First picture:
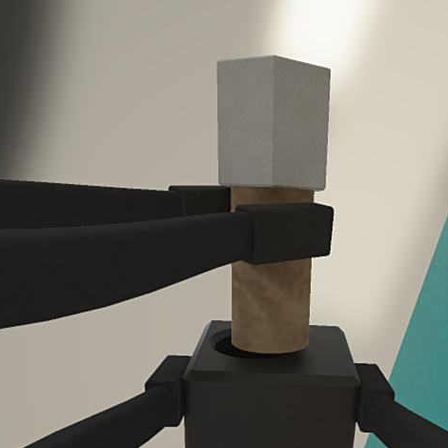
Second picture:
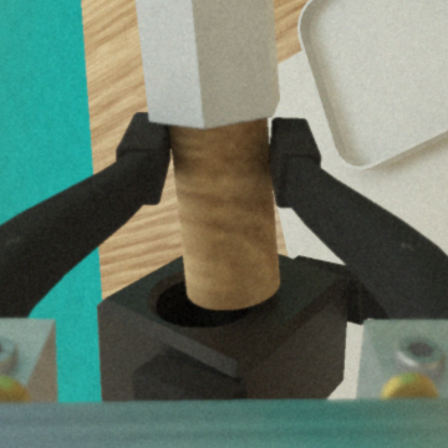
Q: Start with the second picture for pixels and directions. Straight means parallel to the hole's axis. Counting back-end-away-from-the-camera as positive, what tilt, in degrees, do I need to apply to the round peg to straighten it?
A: -2 degrees
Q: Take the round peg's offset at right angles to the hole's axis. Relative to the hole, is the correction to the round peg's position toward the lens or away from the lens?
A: Toward the lens
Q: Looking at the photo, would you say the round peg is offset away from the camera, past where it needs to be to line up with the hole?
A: Yes
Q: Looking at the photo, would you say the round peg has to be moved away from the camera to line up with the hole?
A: No
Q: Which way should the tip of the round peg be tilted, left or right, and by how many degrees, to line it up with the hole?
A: Left, 5 degrees
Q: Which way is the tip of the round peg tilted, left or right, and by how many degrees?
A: Right, 5 degrees
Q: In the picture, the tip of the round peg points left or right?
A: right
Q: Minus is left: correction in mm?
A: -7.6 mm
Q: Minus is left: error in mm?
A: 7.6 mm
